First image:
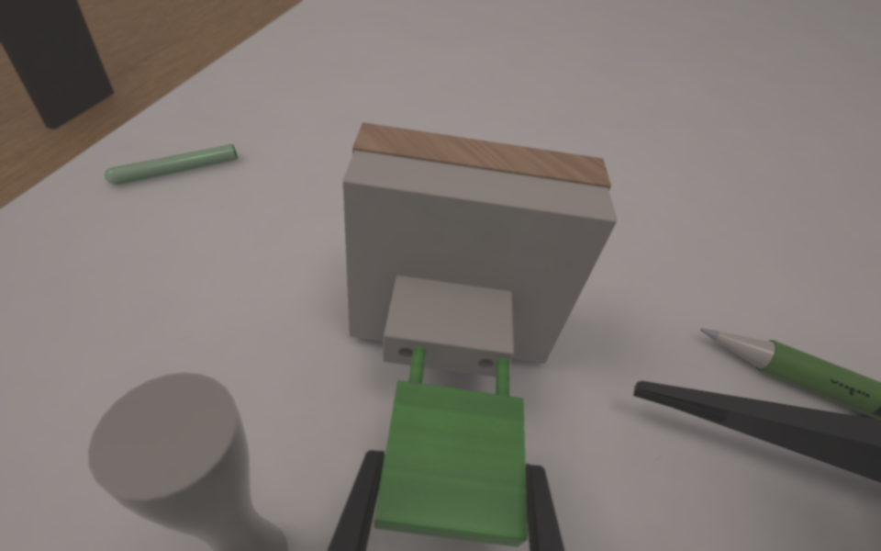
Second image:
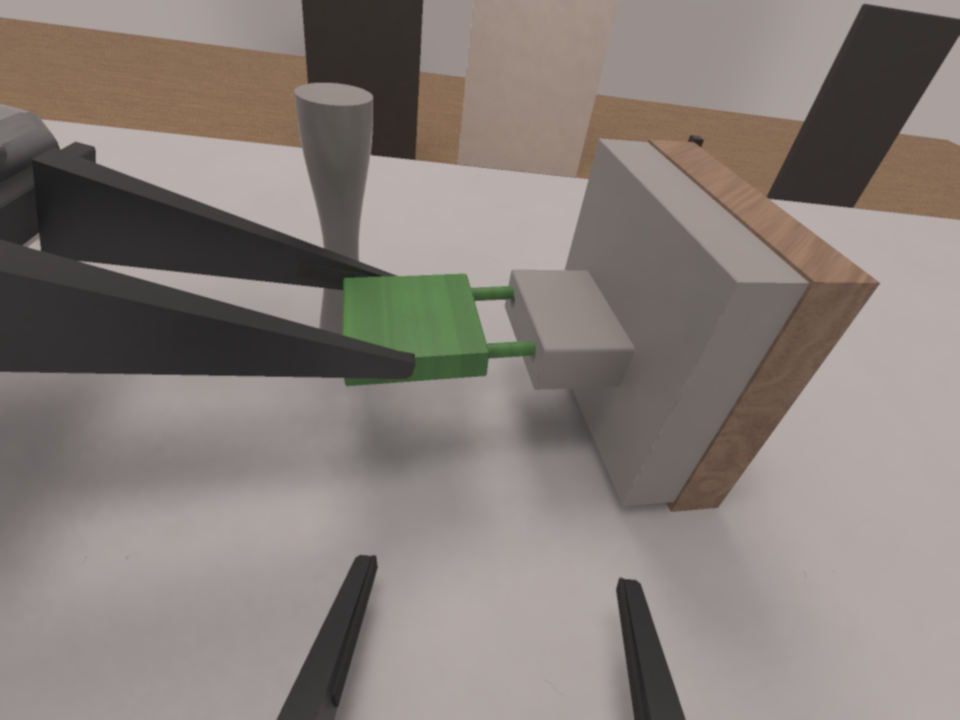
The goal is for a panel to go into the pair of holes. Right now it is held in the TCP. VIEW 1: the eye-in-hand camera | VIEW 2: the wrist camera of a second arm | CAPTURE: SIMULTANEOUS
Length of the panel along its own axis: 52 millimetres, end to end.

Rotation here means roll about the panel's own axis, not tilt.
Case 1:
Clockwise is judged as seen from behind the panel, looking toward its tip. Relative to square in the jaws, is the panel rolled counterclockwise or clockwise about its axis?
clockwise
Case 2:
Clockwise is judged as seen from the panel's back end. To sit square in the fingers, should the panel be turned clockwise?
no
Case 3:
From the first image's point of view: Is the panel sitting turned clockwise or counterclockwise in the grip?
clockwise
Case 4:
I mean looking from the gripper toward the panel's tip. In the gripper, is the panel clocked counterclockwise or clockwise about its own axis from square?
clockwise
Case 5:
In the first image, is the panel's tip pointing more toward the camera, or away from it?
away
